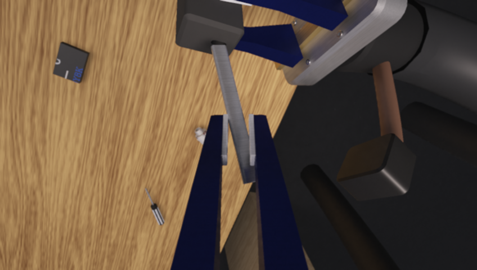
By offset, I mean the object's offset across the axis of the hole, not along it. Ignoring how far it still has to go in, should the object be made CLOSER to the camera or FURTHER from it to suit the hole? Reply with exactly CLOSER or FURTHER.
FURTHER
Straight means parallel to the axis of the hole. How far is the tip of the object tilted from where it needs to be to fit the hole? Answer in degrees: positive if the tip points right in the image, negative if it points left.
-11°
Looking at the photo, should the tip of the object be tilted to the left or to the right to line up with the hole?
To the right.
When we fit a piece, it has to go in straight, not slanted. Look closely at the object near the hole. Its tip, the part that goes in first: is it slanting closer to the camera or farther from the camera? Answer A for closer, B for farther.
A
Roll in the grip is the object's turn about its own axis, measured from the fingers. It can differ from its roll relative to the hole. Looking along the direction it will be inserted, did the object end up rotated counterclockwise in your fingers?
No
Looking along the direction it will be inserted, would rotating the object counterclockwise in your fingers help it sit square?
Yes
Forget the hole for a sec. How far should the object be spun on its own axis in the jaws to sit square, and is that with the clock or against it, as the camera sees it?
21 degrees against the clock
